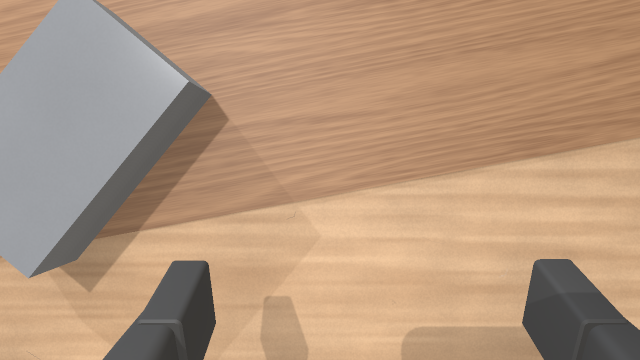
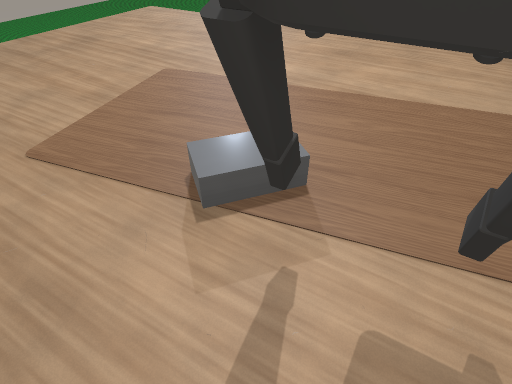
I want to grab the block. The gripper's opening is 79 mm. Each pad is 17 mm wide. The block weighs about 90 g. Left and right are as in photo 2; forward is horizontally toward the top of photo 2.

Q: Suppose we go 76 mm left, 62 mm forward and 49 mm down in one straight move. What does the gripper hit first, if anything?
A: The block
